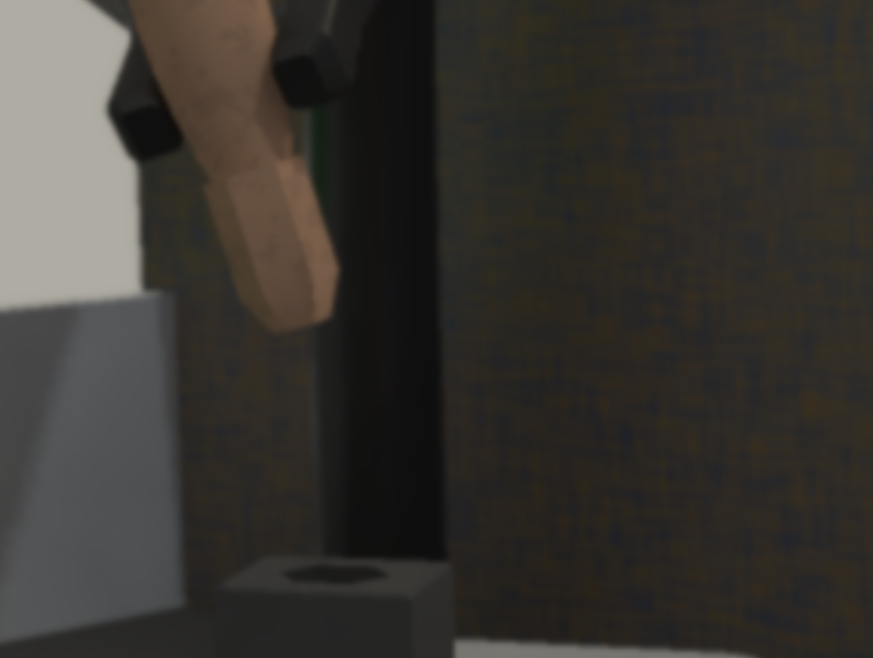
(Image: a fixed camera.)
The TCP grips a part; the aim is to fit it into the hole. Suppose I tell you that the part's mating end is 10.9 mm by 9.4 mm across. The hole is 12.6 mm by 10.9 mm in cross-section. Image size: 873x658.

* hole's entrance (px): (334, 574)
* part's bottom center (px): (301, 325)
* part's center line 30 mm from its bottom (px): (216, 58)
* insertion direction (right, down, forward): [0.04, 1.00, 0.04]
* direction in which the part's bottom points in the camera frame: [0.30, 0.95, -0.02]
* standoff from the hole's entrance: 28.5 mm
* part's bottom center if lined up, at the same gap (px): (325, 318)
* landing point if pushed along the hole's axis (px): (311, 588)
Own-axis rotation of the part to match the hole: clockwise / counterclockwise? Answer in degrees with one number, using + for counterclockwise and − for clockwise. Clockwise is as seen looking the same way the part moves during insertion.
-14.9
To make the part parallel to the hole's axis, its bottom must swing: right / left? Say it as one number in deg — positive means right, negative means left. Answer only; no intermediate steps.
-15.4
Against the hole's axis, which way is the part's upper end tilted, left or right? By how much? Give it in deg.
left, 15.4°
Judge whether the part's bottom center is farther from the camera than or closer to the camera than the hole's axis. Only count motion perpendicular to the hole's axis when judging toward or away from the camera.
closer
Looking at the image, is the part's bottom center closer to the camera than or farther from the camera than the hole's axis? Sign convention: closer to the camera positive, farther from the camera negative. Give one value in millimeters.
+8.5
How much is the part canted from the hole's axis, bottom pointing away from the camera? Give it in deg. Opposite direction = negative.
-0.5
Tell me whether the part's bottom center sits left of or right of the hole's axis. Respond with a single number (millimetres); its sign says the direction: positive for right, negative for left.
-2.5
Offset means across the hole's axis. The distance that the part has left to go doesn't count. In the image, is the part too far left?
Yes
